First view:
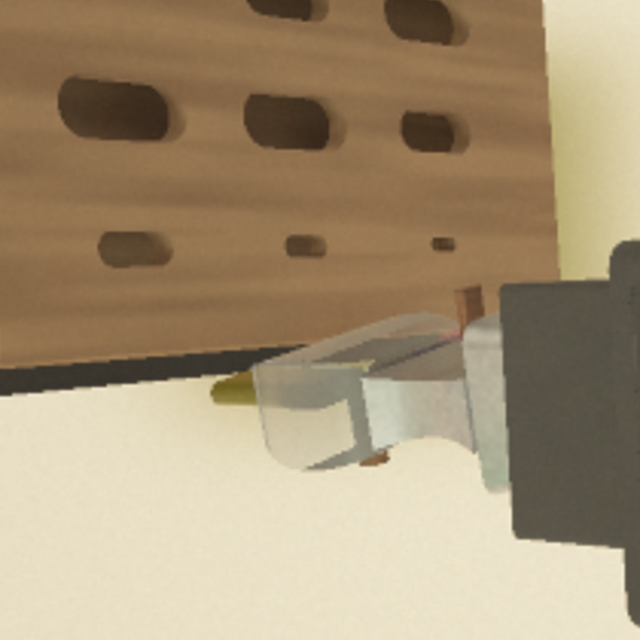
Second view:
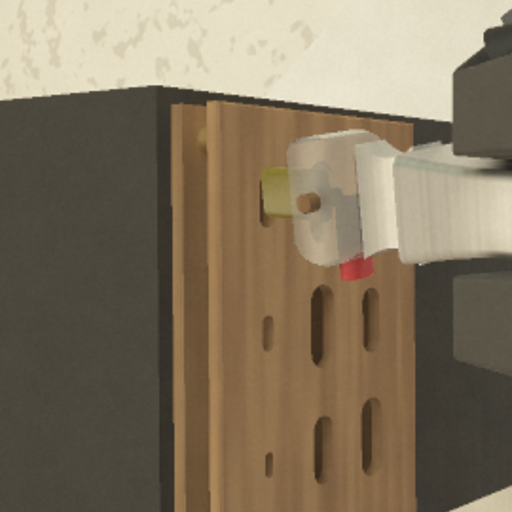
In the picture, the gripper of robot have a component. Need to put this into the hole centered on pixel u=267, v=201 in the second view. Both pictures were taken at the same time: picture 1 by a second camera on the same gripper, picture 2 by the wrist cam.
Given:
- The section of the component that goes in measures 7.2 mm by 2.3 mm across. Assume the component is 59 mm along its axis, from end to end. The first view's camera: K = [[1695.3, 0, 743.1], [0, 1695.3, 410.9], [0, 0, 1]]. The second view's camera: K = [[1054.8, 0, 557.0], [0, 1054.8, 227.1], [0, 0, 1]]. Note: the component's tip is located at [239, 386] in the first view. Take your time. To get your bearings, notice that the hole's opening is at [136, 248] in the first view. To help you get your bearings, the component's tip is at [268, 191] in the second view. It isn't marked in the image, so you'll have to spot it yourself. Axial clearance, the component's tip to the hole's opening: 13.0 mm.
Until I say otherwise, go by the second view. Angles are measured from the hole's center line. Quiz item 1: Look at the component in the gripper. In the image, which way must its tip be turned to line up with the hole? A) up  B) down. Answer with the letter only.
B
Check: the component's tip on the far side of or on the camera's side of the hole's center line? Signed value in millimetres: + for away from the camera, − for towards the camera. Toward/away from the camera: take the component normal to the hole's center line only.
-12.5
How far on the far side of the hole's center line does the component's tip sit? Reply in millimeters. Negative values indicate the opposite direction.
-12.5
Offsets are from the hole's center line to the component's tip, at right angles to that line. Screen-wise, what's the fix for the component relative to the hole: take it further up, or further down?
Take it further down on the screen.
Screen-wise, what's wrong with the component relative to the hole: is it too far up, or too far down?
It's too far up on the screen.
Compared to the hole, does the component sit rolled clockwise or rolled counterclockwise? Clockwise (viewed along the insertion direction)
Counterclockwise
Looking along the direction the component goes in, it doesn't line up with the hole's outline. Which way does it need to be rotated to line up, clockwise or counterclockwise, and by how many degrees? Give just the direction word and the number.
clockwise 10.1
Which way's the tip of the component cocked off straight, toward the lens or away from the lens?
Away
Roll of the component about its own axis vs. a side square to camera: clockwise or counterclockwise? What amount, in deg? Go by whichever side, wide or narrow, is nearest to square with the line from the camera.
12.0 degrees counterclockwise
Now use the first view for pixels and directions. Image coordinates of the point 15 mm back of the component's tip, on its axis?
[378, 388]
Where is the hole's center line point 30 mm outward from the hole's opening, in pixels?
[387, 227]
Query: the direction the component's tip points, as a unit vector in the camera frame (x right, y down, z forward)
[-0.89, -0.02, 0.46]
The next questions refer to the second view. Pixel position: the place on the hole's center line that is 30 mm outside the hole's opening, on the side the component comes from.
[418, 199]
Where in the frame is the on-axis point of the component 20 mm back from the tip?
[374, 199]
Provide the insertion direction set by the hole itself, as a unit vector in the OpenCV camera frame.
[-0.86, 0.00, 0.50]
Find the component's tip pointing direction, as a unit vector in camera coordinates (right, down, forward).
[-0.85, -0.06, 0.53]
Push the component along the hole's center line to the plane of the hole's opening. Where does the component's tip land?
[204, 193]
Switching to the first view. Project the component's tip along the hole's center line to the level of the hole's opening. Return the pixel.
[137, 388]
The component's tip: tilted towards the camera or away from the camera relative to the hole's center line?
Towards
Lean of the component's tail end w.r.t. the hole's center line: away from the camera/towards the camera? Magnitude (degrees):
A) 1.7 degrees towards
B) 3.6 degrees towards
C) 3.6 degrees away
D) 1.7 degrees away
C
